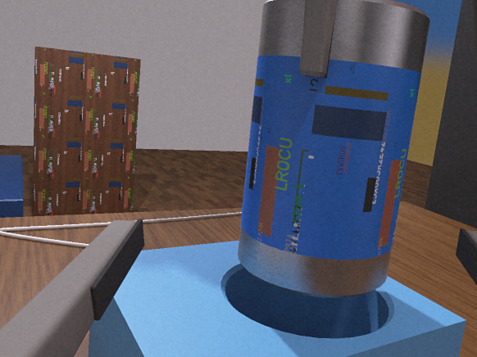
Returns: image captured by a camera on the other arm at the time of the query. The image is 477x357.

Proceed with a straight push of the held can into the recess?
Not yet. Move the held can 2.8 mm toward the viewer. Then guide it straight in.

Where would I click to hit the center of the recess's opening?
(306, 289)

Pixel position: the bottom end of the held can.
(310, 264)

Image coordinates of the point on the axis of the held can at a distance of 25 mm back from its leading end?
(318, 210)

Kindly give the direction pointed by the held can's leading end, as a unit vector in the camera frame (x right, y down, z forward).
[-0.11, 0.98, 0.18]

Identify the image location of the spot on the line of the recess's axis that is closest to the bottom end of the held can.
(309, 267)

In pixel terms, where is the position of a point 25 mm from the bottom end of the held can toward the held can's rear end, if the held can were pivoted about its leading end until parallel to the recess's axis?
(318, 210)

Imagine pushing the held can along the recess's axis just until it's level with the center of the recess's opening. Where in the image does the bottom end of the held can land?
(307, 287)
